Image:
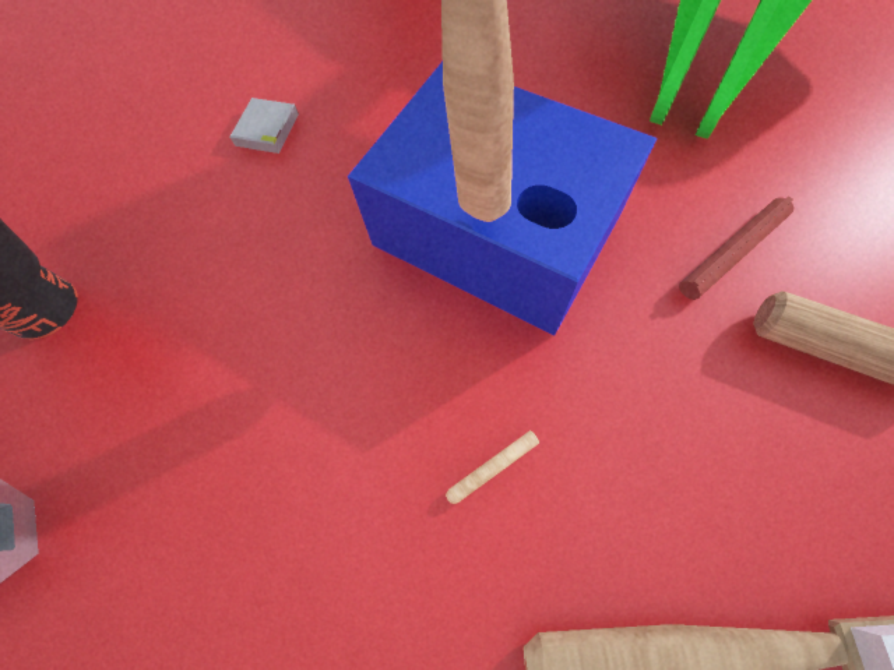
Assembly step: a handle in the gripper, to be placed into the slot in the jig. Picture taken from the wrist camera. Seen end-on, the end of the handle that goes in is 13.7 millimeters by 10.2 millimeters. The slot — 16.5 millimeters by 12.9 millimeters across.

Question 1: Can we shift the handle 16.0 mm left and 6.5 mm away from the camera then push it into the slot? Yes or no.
No. That move goes the wrong way. Swing the handle's upper end 4 deg right, pivoting on its lower end. Roll it 3 deg clockwise, as seen from its upper end. Shift the handle 16.0 mm right and 6.5 mm away from the camera. Then slide it straight in.

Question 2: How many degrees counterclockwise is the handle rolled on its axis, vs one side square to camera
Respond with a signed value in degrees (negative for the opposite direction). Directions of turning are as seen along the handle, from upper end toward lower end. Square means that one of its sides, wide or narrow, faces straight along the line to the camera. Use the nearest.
-29

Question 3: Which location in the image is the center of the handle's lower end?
(485, 211)

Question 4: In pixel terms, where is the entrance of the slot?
(546, 206)

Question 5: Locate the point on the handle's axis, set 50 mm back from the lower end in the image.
(474, 10)

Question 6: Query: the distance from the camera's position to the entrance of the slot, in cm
13.2 cm

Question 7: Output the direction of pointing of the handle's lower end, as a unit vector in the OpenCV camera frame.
[0.11, 0.41, 0.90]

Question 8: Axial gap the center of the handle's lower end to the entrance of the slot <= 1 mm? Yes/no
No

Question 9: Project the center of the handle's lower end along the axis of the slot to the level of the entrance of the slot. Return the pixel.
(484, 219)

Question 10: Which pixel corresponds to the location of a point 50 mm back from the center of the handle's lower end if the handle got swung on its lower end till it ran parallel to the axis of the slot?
(492, 15)
